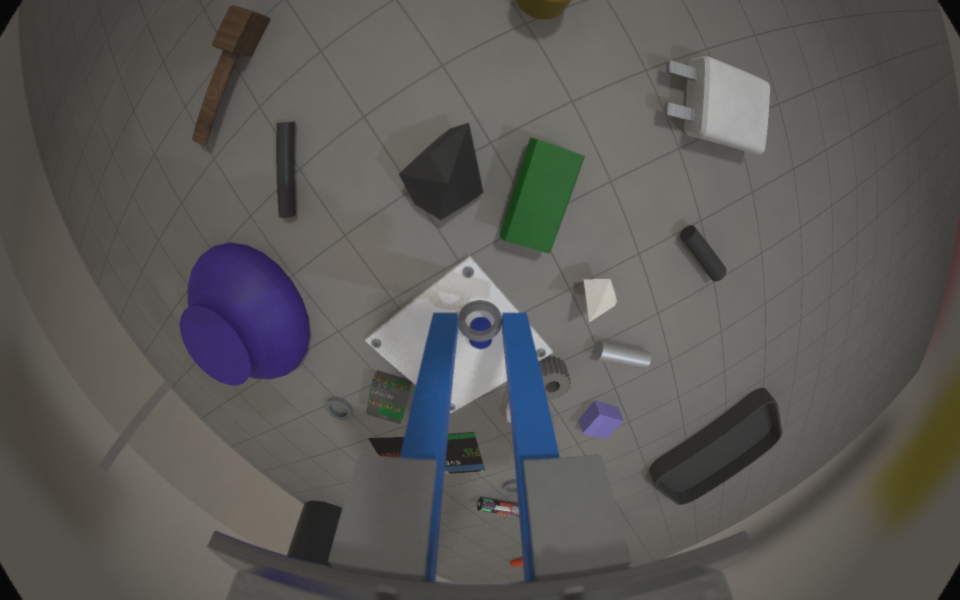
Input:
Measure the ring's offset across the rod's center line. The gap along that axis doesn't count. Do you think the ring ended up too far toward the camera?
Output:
Yes
